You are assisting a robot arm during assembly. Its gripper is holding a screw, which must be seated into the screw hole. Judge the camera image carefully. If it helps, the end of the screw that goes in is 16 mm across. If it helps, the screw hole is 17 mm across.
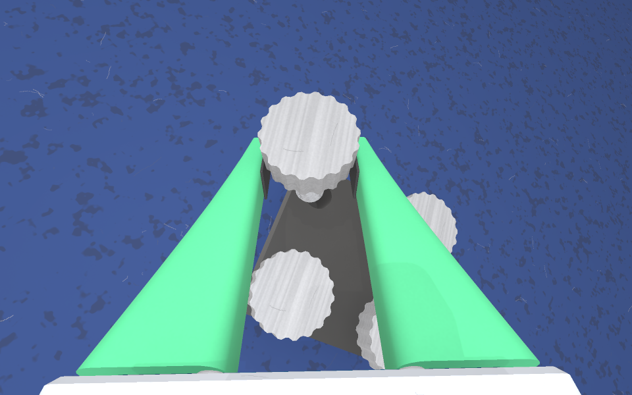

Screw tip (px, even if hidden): (309, 189)
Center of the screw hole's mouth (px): (318, 195)
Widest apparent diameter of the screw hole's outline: 28 px
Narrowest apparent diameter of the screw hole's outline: 25 px
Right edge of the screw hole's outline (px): (331, 196)
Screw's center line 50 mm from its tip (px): (309, 141)
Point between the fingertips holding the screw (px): (309, 149)
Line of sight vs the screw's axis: 22°
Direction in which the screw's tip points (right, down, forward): [-0.02, 0.35, 0.94]
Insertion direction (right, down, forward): [-0.30, 0.27, 0.91]
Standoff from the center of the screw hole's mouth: 12 mm
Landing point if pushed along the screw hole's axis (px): (304, 195)
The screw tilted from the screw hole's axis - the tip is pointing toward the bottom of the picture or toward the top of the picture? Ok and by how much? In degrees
Down, 4°
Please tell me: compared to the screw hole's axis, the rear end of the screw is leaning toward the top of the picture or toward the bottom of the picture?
Up
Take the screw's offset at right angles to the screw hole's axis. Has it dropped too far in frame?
Yes
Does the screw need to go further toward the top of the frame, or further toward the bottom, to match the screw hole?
Further toward the top
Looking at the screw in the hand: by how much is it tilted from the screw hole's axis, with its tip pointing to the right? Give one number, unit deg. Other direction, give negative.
17
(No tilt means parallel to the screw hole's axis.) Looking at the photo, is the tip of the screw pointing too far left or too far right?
It's pointing too far right.
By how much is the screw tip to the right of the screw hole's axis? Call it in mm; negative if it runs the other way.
-9
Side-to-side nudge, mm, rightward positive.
9 mm
